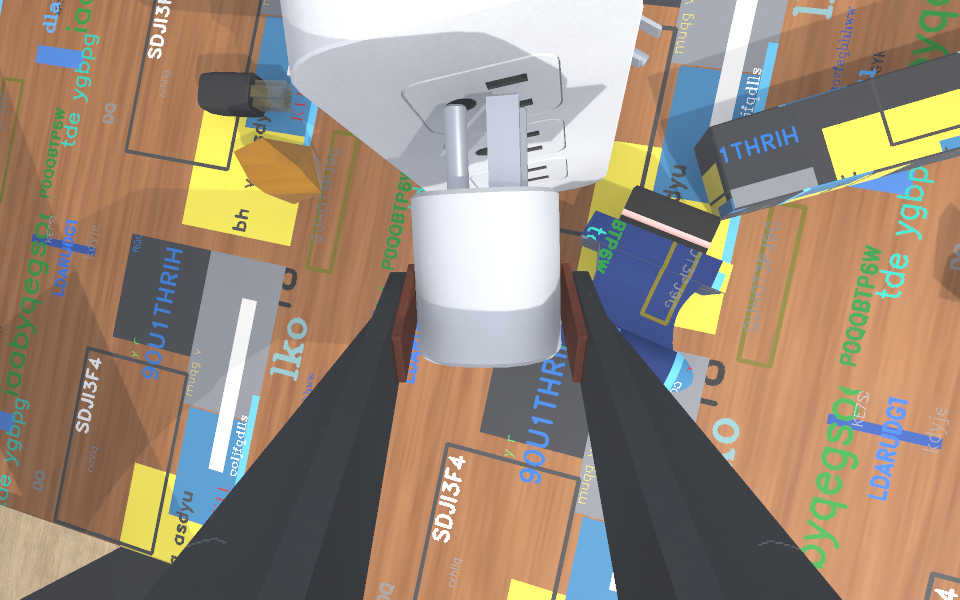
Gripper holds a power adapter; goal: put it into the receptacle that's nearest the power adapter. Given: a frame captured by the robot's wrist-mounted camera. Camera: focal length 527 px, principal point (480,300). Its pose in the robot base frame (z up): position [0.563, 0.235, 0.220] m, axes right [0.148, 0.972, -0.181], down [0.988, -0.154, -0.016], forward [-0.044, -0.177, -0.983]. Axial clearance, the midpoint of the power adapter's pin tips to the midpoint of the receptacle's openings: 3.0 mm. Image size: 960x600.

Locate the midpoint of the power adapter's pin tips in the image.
(482,103)
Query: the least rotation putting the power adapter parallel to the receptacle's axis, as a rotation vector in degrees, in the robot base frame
[0, -9, 8]
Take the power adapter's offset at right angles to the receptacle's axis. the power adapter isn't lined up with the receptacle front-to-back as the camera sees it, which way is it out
forward, toward the camera
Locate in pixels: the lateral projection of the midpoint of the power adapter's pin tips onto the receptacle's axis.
(489,112)
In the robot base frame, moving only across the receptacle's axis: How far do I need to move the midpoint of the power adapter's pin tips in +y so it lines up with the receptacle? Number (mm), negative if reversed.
0.5
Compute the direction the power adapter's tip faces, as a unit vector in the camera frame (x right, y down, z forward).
[-0.04, -0.99, -0.14]
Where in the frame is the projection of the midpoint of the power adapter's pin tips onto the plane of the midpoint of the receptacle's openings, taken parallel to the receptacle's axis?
(480,89)
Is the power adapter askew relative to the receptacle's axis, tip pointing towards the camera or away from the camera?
towards
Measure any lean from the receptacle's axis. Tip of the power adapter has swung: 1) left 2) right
2
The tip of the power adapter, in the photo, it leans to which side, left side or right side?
right
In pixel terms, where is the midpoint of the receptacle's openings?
(487,99)
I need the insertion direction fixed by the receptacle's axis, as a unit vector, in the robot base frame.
[-1.00, 0.00, 0.00]
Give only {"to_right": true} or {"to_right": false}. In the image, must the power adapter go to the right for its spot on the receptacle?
{"to_right": true}
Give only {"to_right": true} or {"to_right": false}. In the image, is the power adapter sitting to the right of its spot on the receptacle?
{"to_right": false}
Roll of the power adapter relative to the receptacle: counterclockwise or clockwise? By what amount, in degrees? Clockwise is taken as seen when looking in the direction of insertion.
counterclockwise, 2°
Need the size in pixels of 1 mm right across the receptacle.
4.6
